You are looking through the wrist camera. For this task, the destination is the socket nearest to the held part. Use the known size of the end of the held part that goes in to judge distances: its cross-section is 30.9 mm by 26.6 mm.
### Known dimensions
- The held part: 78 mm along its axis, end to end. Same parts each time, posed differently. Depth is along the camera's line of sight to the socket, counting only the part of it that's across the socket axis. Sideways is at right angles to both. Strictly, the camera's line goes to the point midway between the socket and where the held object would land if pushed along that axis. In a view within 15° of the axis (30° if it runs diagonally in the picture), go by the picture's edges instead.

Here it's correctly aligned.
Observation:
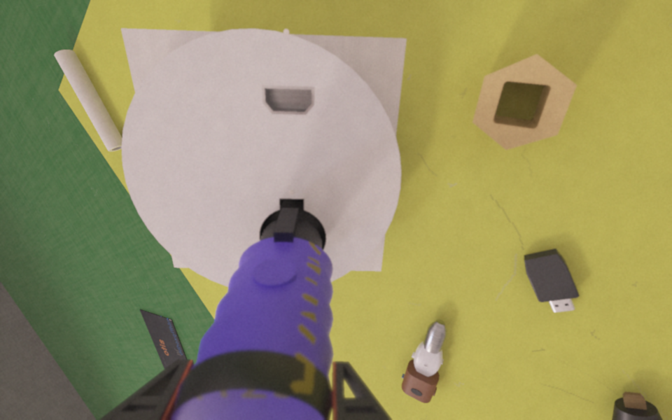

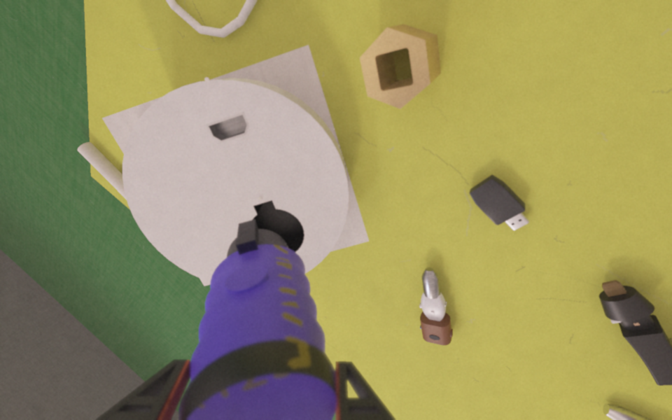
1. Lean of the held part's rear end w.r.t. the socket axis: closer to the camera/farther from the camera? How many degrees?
Closer, 9 degrees
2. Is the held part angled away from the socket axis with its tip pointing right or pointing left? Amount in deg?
Left, 10 degrees
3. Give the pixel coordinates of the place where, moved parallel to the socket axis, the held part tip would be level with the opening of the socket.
(271, 222)
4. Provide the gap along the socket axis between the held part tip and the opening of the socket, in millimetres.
32.2 mm

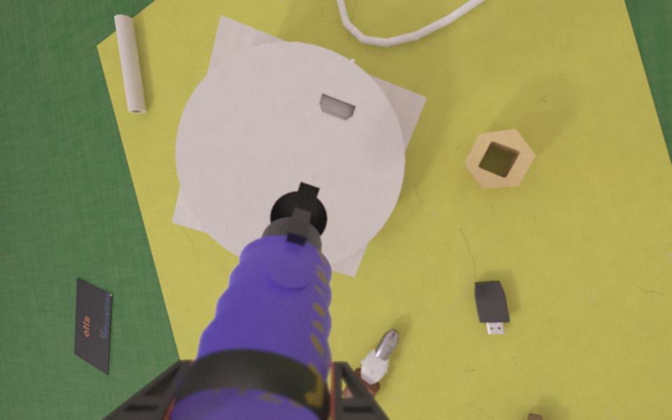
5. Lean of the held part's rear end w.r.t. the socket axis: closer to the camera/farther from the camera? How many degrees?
Farther, 10 degrees
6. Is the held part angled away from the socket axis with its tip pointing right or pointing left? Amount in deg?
Right, 1 degree
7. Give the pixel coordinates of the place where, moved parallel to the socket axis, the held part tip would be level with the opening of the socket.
(296, 222)
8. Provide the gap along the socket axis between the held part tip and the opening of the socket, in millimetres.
28.9 mm

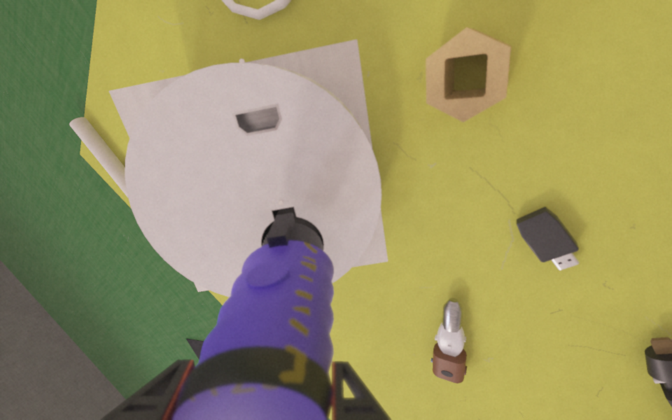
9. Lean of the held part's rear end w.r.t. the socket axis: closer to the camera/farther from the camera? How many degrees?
Closer, 1 degree
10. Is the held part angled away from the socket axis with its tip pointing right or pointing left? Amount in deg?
Right, 1 degree
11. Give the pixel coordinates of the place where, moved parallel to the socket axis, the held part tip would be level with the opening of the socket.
(296, 236)
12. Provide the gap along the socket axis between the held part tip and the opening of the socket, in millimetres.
11.6 mm

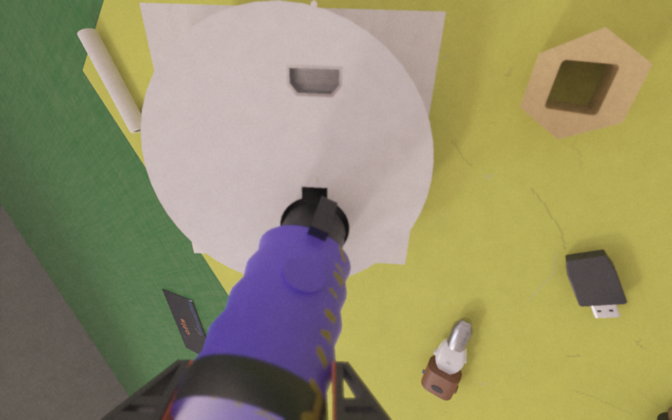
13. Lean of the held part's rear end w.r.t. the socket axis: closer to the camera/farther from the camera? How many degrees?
Farther, 5 degrees
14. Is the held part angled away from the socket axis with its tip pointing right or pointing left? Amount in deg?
Right, 4 degrees
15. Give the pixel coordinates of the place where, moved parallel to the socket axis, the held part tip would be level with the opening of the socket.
(315, 227)
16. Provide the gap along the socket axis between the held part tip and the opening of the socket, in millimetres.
1.6 mm

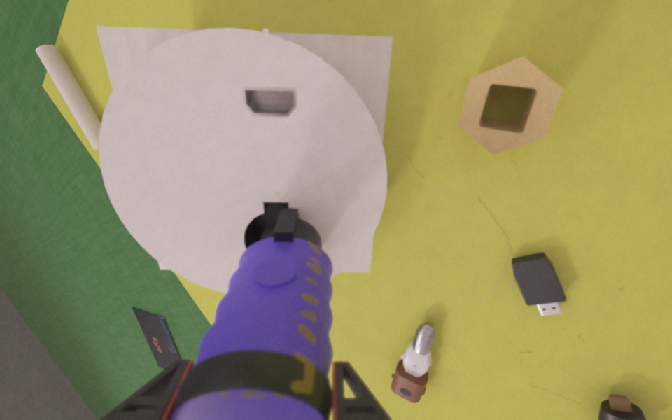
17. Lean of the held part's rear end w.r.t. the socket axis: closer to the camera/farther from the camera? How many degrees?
Closer, 1 degree
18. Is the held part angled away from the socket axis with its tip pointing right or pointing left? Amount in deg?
Right, 1 degree
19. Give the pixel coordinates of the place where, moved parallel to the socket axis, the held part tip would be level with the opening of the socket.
(292, 241)
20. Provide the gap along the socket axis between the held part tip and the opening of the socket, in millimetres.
1.7 mm

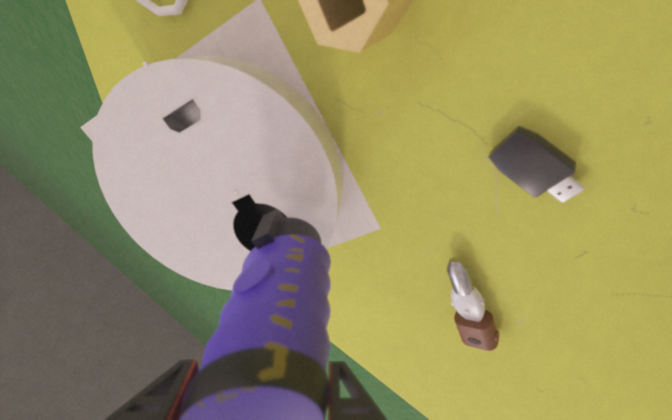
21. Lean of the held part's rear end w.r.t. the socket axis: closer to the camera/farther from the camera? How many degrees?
Closer, 8 degrees
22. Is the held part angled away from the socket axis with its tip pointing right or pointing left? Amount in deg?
Left, 5 degrees
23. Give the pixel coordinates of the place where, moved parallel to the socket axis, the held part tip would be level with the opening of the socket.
(297, 231)
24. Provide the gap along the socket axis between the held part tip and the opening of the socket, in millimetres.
9.8 mm

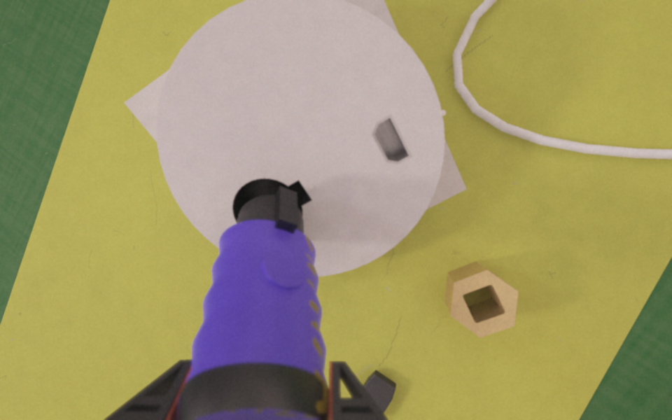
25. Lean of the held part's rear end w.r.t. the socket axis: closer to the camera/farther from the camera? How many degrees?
Farther, 8 degrees
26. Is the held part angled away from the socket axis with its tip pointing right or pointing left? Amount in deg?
Left, 11 degrees
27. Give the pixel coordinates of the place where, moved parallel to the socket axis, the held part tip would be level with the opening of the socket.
(273, 214)
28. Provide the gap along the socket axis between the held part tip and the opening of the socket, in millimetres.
5.5 mm
